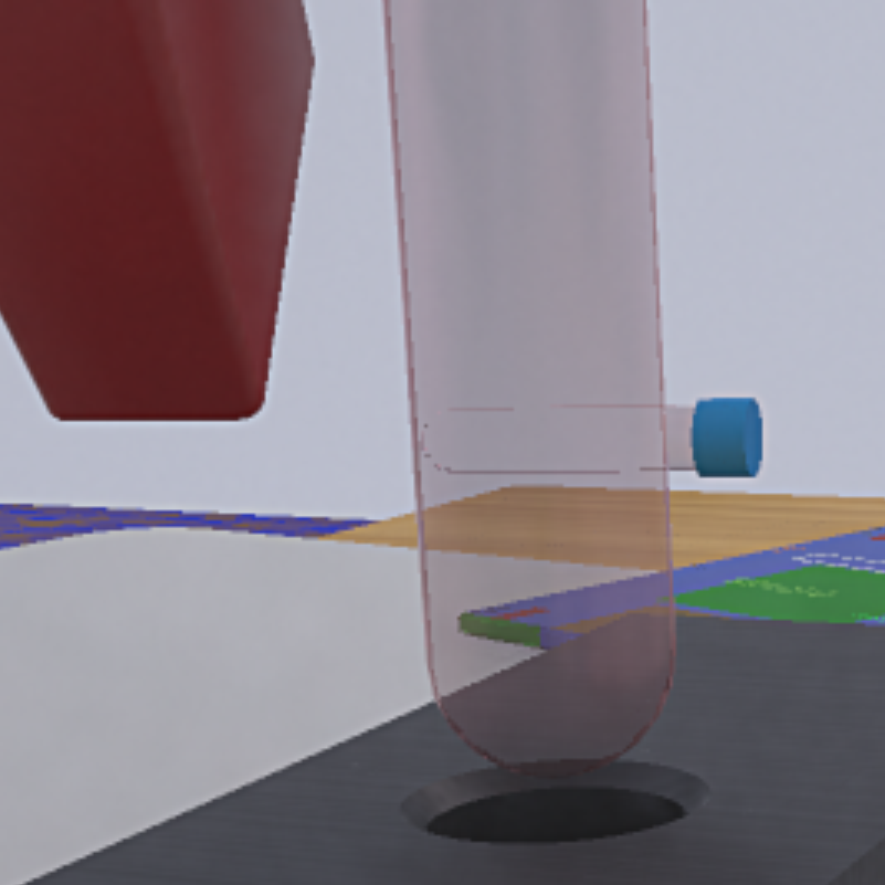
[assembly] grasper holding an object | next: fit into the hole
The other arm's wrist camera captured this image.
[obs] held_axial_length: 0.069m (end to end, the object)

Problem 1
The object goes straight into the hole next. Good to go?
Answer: Yes. It's lined up and straight, so guide it straight in.
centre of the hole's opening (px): [555, 798]
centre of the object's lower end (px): [558, 771]
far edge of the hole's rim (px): [553, 765]
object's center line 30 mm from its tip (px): [525, 191]
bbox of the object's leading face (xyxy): [533, 765, 582, 778]
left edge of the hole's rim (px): [423, 807]
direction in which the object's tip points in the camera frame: [0.04, 0.98, 0.20]
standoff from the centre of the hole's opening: 1.5 mm
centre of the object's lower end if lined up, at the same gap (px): [554, 770]
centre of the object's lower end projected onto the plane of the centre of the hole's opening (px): [559, 799]
